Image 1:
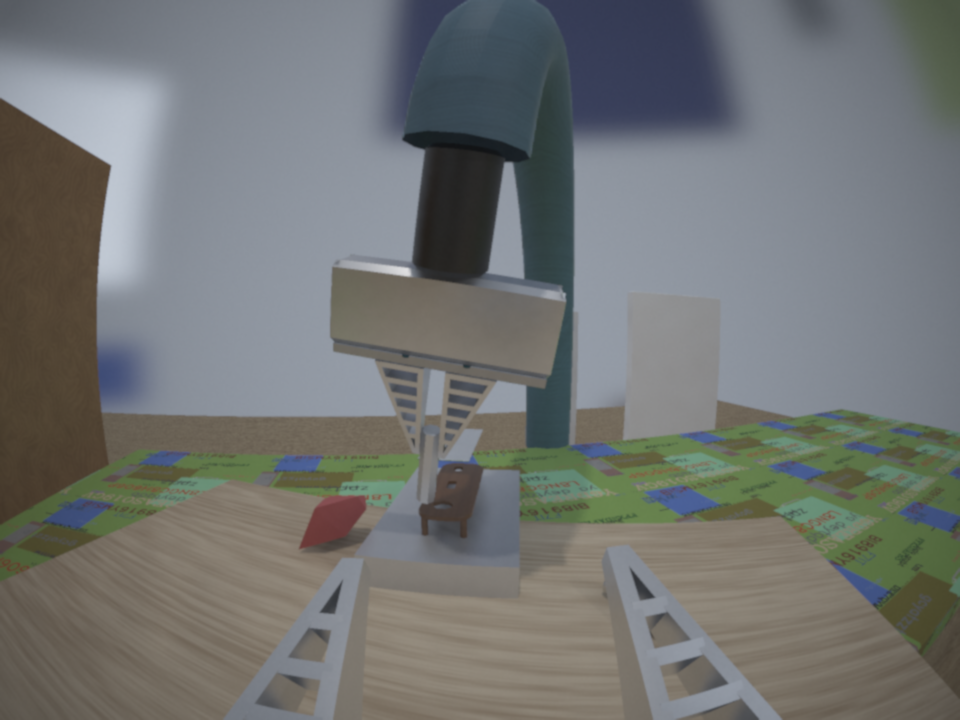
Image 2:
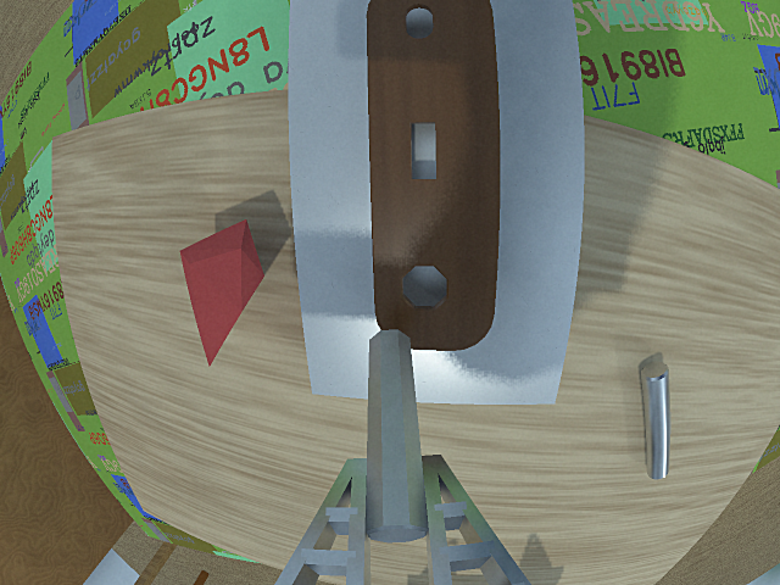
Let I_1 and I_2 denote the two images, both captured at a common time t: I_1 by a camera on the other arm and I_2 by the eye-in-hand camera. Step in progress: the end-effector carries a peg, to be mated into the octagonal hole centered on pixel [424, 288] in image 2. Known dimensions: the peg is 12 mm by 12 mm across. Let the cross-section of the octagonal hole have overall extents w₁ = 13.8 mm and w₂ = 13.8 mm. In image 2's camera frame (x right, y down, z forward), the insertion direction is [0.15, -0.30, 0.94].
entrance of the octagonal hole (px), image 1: (442, 504)
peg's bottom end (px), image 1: (425, 498)
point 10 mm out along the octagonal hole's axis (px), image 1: (442, 491)
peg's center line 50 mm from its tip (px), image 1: (431, 439)
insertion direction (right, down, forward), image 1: [0.00, 1.00, 0.07]
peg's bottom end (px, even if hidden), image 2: (389, 343)
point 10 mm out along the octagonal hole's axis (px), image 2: (422, 298)
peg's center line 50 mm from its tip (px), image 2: (396, 505)
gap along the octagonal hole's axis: 10.2 mm
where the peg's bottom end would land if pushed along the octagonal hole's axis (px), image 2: (394, 329)
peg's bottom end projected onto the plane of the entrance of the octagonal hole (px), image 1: (425, 511)
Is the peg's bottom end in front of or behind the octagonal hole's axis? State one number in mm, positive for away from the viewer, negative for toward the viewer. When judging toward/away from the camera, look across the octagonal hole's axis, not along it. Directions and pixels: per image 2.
16.3
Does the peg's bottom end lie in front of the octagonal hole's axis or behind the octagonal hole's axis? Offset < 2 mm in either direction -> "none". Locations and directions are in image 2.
behind
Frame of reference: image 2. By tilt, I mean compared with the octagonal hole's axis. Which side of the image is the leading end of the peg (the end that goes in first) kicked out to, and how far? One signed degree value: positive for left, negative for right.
14°
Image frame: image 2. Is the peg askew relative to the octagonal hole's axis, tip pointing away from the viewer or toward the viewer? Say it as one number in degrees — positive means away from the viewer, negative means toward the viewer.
-15
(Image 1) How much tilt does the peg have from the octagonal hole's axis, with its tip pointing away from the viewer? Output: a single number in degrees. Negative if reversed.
19
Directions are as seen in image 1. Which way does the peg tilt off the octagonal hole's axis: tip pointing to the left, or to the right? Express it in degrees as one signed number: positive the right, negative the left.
-6
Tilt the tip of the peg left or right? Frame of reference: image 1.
Right
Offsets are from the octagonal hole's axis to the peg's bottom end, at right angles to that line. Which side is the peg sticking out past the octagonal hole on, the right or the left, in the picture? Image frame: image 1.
left
